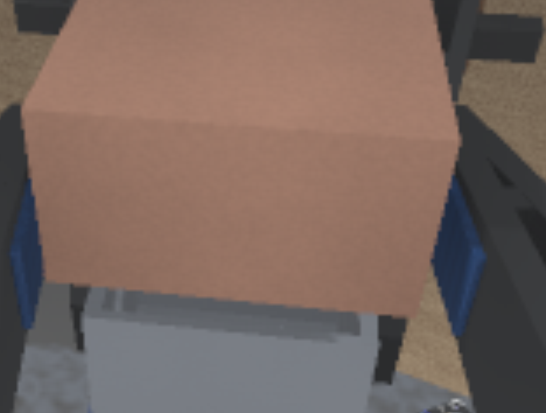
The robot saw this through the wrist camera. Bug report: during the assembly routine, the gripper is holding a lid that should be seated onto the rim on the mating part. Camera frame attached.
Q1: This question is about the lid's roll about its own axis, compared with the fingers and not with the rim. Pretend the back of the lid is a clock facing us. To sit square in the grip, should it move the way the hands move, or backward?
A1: It should move backward, 7°.
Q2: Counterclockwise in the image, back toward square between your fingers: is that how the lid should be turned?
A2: Yes
